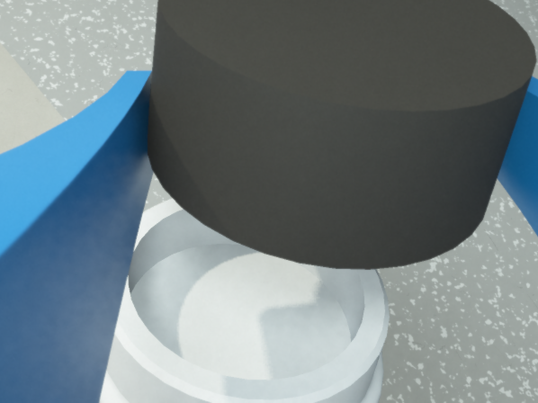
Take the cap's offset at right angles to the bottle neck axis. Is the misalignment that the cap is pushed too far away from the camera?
Yes

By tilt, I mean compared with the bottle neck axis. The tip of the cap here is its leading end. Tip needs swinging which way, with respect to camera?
Away from the camera.

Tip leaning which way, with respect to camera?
Toward the camera.

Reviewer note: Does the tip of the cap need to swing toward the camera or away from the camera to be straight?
The tip needs to swing 3° away from the camera.

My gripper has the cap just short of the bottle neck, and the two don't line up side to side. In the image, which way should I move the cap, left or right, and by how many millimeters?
Left, 6.8 mm

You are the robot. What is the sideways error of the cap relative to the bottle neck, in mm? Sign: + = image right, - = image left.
+6.8 mm

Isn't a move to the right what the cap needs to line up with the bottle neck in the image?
No
